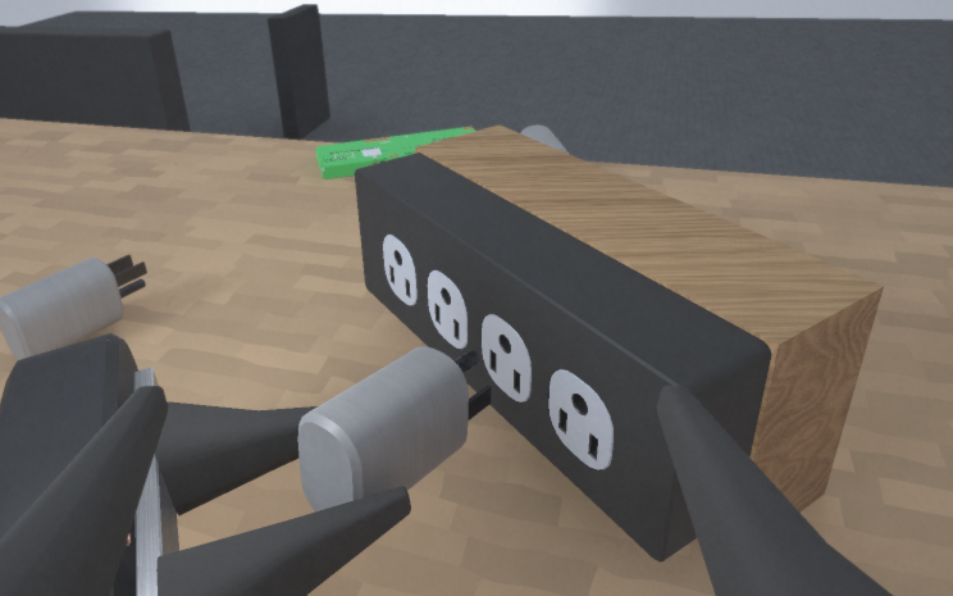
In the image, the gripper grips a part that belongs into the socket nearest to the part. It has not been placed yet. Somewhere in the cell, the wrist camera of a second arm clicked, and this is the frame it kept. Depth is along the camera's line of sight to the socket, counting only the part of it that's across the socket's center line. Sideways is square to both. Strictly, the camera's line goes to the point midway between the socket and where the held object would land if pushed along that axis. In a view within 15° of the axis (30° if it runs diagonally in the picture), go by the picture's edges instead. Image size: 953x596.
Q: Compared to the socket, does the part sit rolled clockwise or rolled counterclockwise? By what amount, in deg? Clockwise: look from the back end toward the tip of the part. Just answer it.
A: 3° counterclockwise
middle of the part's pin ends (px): (474, 372)
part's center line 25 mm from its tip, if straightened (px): (406, 402)
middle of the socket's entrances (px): (504, 358)
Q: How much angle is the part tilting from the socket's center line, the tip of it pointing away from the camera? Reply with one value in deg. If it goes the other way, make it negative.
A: 18
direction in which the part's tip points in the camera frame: [0.65, -0.26, 0.71]
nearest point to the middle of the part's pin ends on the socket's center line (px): (474, 372)
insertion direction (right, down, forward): [0.86, -0.27, 0.44]
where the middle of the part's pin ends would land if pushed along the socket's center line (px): (504, 358)
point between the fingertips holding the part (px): (386, 452)
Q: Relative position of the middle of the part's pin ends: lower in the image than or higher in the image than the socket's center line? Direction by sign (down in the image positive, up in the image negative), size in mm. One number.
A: 0
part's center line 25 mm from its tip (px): (423, 407)
